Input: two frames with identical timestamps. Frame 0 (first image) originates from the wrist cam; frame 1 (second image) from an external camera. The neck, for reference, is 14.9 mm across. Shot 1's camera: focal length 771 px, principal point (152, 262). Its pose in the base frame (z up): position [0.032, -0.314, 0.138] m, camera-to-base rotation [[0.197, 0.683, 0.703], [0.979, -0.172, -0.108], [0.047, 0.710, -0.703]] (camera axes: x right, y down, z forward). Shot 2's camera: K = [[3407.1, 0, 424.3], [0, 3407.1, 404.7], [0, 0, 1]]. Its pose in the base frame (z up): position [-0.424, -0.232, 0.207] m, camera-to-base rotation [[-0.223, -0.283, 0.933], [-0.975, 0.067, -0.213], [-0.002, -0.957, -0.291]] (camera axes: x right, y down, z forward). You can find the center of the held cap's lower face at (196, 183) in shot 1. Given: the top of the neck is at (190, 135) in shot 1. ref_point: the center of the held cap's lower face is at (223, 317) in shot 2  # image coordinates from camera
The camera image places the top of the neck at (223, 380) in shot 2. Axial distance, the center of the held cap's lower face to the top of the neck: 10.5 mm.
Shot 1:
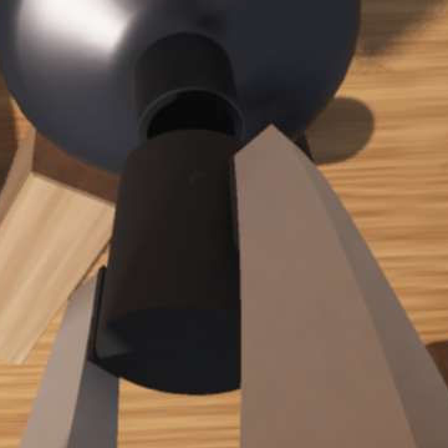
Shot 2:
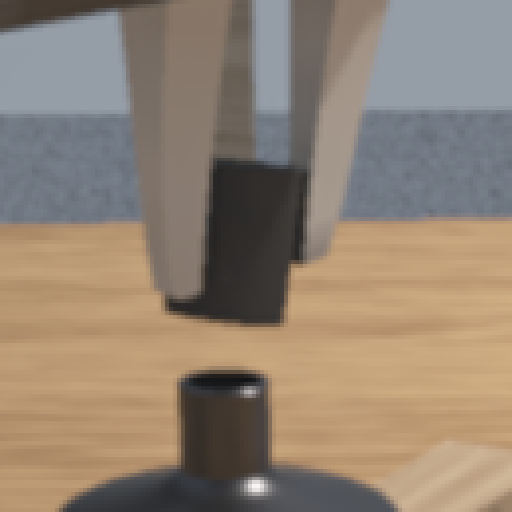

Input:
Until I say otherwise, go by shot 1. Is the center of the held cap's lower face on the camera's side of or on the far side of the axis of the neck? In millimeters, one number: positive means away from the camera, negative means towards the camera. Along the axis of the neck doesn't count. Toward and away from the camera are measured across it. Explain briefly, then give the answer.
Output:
Shot 1: leading end at (196, 183), neck at (190, 135)
Shot 2: leading end at (223, 317), neck at (223, 380)
Let g be the gap along the axis, d the offset away from shot 1's camera, and s the offset to the right in shot 1
s ≈ -0.1 mm
In shot 1 it looks 6.2 mm out along the axis: 0.59 g + 0.81 d = 6.2
In shot 2 it looks 10.1 mm out along the axis: 0.96 g + 0.28 d - 0.03 s = 10.1
Solving: g = 10.5 mm, d = 0.0 mm
So: 0.0

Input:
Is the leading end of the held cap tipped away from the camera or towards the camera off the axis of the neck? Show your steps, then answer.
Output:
Leading end at (196, 183)
20 mm back along its center line: (187, 317)
If it were straight, that would be at (212, 300)
The difference has a component of 16.1 px away from the camera
At about 5.93 px/mm, that's 16.1 / 5.93 = 2.7 mm
Its back end leans asin(2.7 / 20) = 8° that way, so its leading end points towards the camera
So: Towards

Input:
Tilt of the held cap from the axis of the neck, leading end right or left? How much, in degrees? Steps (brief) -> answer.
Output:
Leading end at (196, 183)
20 mm back along its center line: (187, 317)
If it were straight, that would be at (212, 300)
The difference has a component of 27.3 px left
At about 9.03 px/mm, that's 27.3 / 9.03 = 3.0 mm
Its back end leans asin(3.0 / 20) = 9° that way, so its leading end points right
So: 9° right
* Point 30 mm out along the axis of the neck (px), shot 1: (213, 297)
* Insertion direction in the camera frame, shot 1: [-0.05, -0.71, 0.70]
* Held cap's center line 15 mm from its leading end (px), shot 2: (234, 224)
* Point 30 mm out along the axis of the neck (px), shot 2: (220, 198)
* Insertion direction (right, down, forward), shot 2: [0.00, 0.96, 0.29]
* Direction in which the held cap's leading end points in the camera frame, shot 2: [-0.12, 0.98, 0.13]
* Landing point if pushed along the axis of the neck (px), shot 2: (224, 380)
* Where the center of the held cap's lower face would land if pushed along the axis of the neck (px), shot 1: (189, 134)
